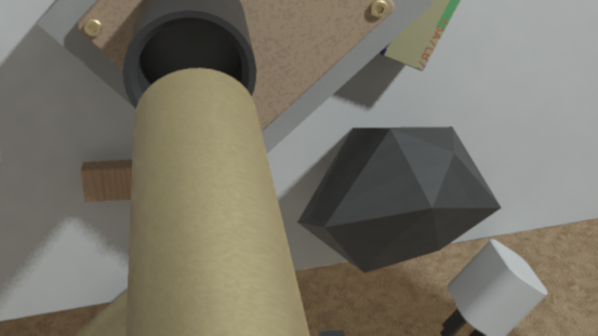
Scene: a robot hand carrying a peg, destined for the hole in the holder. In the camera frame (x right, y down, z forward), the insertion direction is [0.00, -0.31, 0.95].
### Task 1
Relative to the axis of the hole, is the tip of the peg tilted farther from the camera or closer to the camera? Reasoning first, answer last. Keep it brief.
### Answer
If it were straight, the peg would be seen about 24° from end-on
It's seen about 34° from end-on
Its rear end leans 34 - 24 = 10° farther from the camera, so its tip points closer to the camera
So: Closer
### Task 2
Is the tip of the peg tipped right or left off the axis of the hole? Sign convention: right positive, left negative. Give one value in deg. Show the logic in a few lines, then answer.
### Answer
Tip at [195, 117]
50 mm back along its center line: [208, 257]
If it were straight, that would be at [194, 223]
The difference has a component of 15.9 px right
At about 5.07 px/mm, that's 15.9 / 5.07 = 3.1 mm
Its rear end leans asin(3.1 / 50) = 4° that way, so its tip points left
So: -4
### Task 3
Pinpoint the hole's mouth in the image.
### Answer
[189, 74]
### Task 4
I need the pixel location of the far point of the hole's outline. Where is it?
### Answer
[188, 123]
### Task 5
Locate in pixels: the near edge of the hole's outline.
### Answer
[190, 23]
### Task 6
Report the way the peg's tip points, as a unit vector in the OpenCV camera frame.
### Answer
[-0.06, -0.47, 0.88]
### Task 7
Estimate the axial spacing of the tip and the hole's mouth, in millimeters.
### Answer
31.1
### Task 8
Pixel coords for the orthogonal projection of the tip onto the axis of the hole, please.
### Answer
[188, 116]
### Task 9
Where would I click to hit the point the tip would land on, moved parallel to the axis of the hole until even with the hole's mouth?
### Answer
[195, 75]
